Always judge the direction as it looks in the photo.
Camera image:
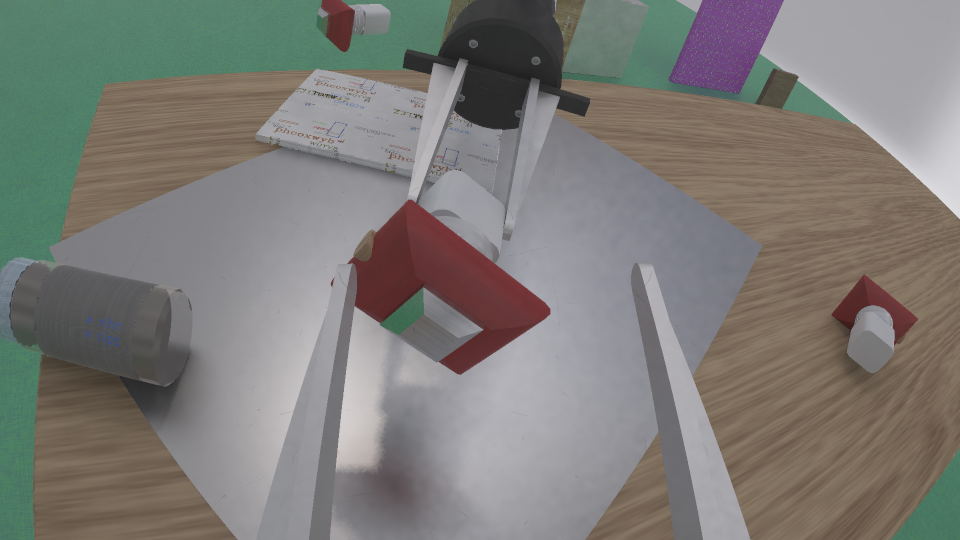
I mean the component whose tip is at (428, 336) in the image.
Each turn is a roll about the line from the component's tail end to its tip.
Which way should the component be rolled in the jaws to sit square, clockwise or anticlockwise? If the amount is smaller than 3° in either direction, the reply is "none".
anticlockwise

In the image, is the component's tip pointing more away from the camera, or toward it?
toward

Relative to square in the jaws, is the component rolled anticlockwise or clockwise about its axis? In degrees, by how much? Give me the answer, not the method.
27.9° clockwise
